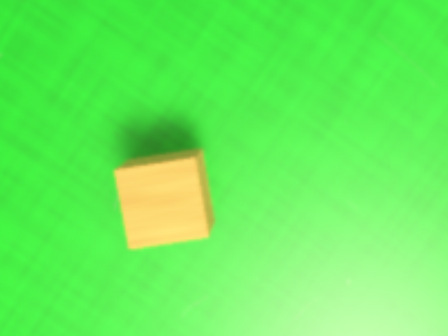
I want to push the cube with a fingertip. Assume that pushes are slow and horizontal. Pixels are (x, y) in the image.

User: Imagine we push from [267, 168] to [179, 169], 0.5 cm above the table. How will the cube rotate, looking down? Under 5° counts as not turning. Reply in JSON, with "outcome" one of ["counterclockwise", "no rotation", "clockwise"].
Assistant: {"outcome": "counterclockwise"}
